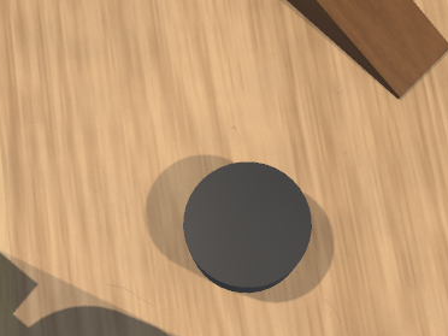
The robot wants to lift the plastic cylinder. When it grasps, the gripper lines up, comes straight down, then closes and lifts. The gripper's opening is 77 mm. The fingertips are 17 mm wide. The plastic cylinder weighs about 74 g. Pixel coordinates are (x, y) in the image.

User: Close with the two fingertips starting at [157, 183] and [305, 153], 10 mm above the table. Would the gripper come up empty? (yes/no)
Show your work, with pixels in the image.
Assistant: Way in: clear.
The fingers overlap it by 18 mm from their tips.
They meet a corner or a slope.
That's too steep for friction to hold.
Answer: yes
